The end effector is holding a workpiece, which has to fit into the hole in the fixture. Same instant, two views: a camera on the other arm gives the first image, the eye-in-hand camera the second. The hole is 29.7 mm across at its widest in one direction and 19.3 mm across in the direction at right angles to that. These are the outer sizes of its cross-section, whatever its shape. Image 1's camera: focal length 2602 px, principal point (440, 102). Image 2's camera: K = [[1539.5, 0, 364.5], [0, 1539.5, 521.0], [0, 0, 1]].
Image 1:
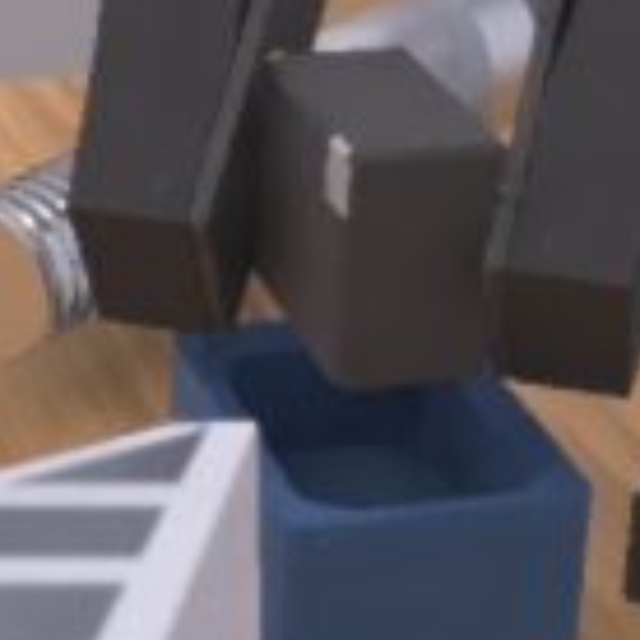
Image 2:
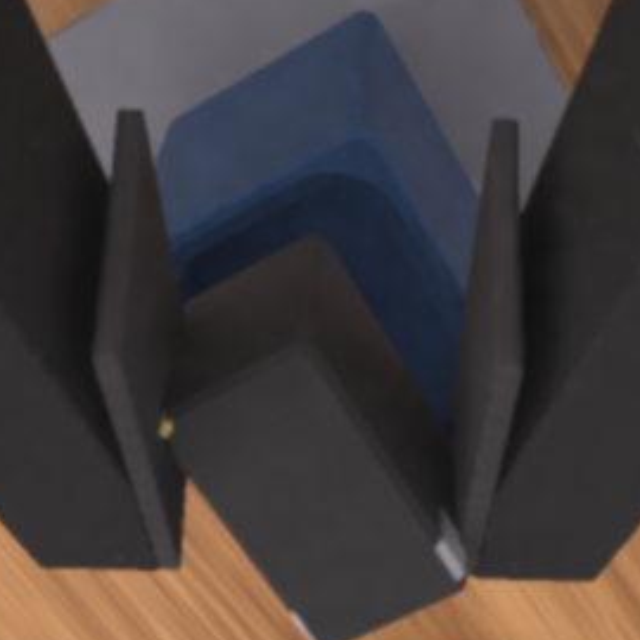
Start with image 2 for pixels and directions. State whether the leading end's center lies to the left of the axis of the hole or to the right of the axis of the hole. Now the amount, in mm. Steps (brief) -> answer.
Leading end at (325, 381), hole at (342, 372)
Gap along the axis ≈ 6.0 mm
Pushed straight in, it lands at (327, 348)
Its miss has a component of 16.6 px to the left
Scale that way ≈ 11.58 px/mm
Offset = 16.6 / 11.58 = 1.4 mm
So: Left, 1.4 mm
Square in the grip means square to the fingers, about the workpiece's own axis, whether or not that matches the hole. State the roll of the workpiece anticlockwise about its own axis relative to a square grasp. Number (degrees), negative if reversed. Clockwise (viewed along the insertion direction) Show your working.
Across its leading end, its midline runs from (263, 412) to (388, 349)
Square in the fingers, that would run from (252, 379) to (397, 383)
So it's rolled about 31° anticlockwise
So: +31
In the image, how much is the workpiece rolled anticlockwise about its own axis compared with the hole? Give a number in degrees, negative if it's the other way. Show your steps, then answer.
Across its leading end, its midline runs from (263, 412) to (388, 349)
Matched to the hole, that would run from (263, 412) to (388, 349)
So it's rolled about 0°
So: 0
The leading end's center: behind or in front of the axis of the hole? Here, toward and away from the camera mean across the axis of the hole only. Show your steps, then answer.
Image 2: leading end at (325, 381), hole at (342, 372)
Image 1: leading end at (367, 324), hole at (373, 404)
Let g be the gap along the axis, d the offset away from image 2's camera, and s the offset to the right in image 2
s ≈ -1.4 mm
In image 2 it looks 0.8 mm out along the axis: 0.45 g + 0.89 d + 0.01 s = 0.8
In image 1 it looks 6.5 mm out along the axis: 0.89 g - 0.44 d - 0.1 s = 6.5
Solving: g = 6.1 mm, d = -2.2 mm
So: In front
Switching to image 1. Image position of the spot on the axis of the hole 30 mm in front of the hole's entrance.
(396, 60)
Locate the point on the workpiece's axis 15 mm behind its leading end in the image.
(377, 155)
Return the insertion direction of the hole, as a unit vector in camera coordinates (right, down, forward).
[-0.07, 0.94, 0.34]
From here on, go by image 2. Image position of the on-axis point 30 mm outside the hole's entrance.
(332, 566)
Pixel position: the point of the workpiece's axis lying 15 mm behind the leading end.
(317, 474)
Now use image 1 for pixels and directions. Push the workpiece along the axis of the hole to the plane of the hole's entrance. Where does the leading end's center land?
(363, 390)
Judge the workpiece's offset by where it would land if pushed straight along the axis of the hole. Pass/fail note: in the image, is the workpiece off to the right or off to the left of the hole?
Off to the left
